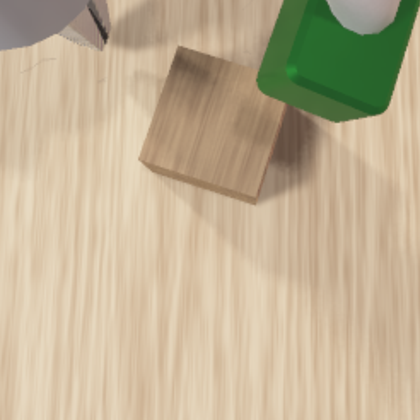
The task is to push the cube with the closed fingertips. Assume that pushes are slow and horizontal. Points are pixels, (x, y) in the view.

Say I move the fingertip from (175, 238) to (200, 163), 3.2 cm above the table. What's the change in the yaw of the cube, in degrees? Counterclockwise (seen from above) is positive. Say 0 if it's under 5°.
0
